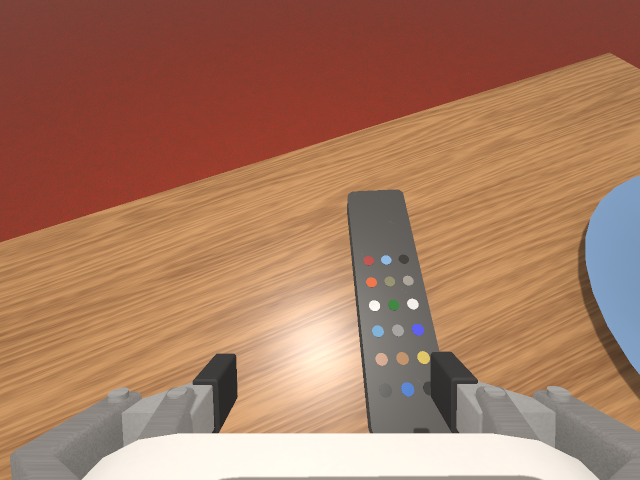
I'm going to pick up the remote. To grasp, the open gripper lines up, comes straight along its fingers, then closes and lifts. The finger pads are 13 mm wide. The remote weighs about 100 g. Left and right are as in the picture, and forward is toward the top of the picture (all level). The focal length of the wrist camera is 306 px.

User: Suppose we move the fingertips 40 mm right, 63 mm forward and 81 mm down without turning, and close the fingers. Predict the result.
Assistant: It's held firmly, and lifts cleanly.
